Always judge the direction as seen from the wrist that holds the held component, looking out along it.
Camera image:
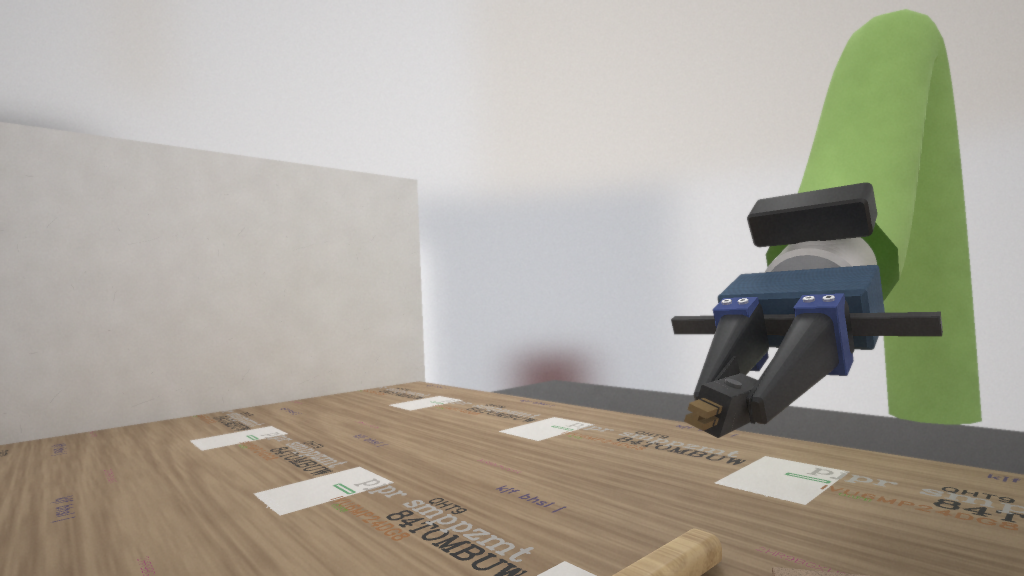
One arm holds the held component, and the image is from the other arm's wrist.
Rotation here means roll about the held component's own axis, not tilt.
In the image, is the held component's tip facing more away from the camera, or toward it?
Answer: toward
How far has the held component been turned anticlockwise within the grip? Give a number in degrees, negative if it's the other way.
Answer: 20
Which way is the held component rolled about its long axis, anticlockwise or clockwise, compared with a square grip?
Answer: anticlockwise
